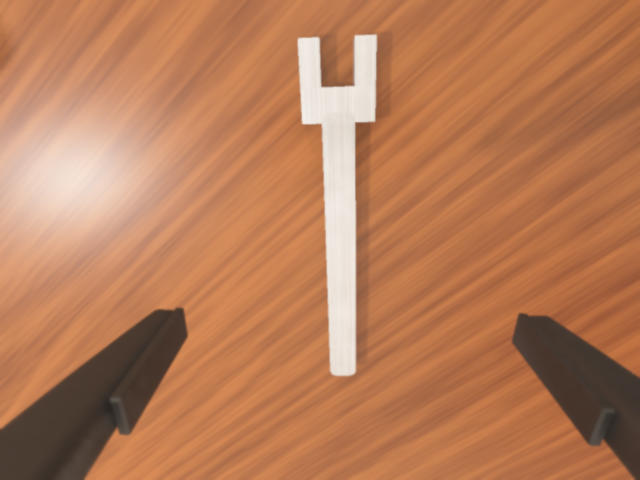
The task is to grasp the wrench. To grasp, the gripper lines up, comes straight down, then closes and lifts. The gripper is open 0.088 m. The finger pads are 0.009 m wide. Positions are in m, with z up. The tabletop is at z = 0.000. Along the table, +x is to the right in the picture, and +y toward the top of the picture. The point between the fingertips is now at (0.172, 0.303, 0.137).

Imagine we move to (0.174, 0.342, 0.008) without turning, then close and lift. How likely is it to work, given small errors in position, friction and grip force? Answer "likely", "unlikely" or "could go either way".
could go either way

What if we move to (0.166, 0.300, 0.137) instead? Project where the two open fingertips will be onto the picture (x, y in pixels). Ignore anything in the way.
(167, 331) and (489, 336)

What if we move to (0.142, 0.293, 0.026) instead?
(208, 224) and (363, 225)

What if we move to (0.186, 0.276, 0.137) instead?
(247, 398) and (545, 405)

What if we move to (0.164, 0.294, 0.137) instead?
(164, 348) and (480, 354)

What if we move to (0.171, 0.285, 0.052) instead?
(251, 254) and (425, 256)

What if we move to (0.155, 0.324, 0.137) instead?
(107, 249) and (461, 254)

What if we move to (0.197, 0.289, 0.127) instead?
(283, 343) and (571, 348)
